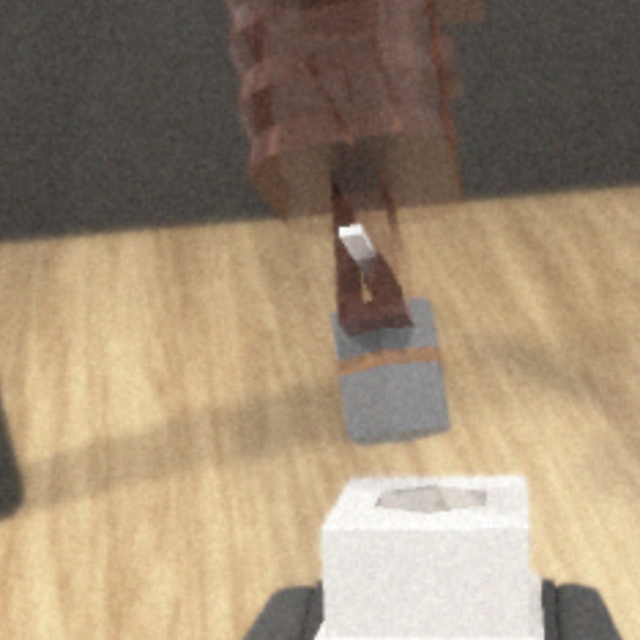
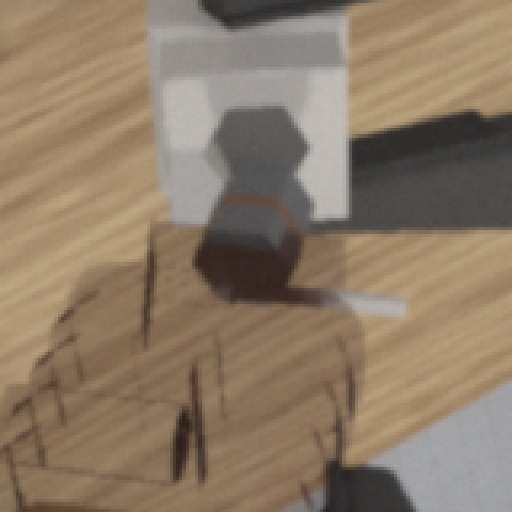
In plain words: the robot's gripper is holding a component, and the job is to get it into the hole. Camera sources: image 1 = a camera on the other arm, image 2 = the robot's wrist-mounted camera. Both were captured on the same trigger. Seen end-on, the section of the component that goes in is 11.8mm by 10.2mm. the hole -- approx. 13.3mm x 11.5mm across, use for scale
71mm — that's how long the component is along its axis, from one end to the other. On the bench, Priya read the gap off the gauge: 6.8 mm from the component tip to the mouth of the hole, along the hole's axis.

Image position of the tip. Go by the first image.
[401, 436]
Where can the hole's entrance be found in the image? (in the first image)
[431, 498]
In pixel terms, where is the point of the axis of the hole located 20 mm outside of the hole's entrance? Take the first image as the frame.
[426, 308]
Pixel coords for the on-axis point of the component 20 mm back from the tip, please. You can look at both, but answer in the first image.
[373, 249]
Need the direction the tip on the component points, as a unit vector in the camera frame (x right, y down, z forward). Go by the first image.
[0.15, 0.99, -0.06]
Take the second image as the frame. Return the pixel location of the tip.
[267, 197]
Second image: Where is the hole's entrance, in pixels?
[256, 150]
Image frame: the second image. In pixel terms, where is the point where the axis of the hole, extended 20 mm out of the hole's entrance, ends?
[268, 231]
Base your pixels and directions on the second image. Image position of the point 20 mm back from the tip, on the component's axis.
[229, 306]
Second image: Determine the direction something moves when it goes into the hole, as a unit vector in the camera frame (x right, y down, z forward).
[-0.04, -0.52, 0.85]
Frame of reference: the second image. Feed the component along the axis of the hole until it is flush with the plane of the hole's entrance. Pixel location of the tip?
[263, 171]
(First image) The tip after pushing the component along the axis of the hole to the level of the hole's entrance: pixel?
[403, 500]
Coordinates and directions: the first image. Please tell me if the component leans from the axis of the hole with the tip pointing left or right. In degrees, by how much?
right, 7°
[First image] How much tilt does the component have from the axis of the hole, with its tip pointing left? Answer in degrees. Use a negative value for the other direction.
-7
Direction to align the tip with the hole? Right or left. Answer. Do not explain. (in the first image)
right
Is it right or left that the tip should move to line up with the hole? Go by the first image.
right
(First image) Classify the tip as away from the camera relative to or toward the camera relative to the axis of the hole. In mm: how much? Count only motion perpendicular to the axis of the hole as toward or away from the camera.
toward, 0.5 mm
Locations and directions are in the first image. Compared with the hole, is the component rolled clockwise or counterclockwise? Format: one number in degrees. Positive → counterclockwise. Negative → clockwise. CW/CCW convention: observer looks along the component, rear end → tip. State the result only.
0
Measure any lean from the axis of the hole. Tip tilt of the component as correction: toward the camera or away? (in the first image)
As correction, the tip should be tilted 17° away from the camera.
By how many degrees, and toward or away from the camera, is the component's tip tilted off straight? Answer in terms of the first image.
17 degrees, toward the camera.
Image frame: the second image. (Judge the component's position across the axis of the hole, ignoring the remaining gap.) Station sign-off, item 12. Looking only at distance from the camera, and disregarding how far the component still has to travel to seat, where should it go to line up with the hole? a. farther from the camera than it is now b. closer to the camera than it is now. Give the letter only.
b
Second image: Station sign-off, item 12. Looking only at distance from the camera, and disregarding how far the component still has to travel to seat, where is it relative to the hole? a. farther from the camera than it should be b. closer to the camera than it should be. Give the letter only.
a
